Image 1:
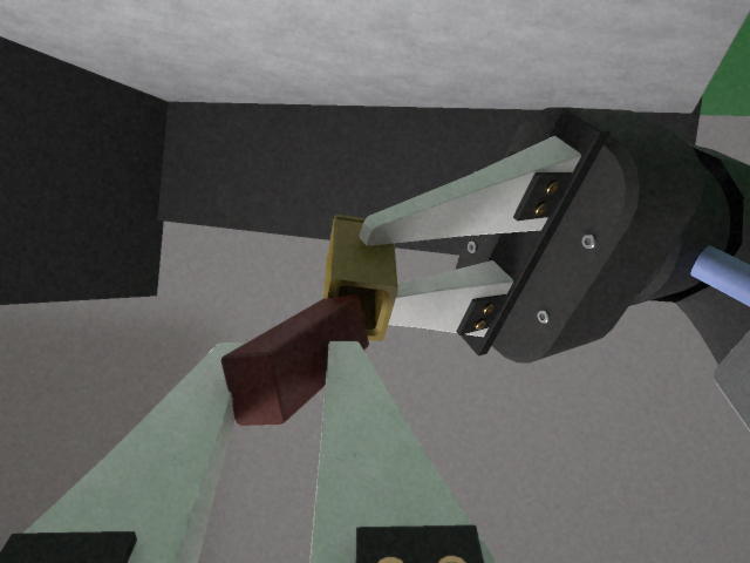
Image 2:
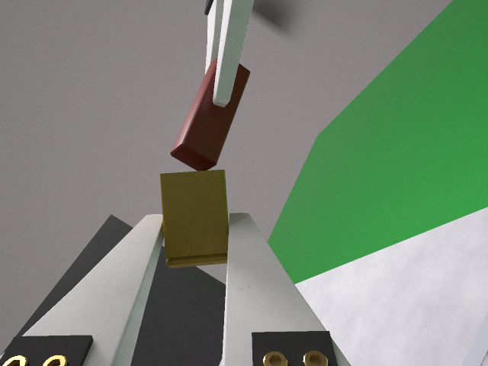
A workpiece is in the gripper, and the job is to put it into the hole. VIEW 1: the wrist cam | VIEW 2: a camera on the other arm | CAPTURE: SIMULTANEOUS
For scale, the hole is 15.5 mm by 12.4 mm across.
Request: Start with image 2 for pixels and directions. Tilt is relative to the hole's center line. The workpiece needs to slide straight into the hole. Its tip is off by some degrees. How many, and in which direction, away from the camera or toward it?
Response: 26.6 degrees, toward the camera.

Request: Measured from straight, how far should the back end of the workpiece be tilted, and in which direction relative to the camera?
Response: 26.6°, toward the camera

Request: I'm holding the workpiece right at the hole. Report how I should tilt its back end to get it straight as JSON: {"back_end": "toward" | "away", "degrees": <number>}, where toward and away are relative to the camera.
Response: {"back_end": "toward", "degrees": 26.6}

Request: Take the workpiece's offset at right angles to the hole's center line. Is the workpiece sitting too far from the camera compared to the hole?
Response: Yes

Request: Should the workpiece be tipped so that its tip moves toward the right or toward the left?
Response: Its tip should move toward the right.
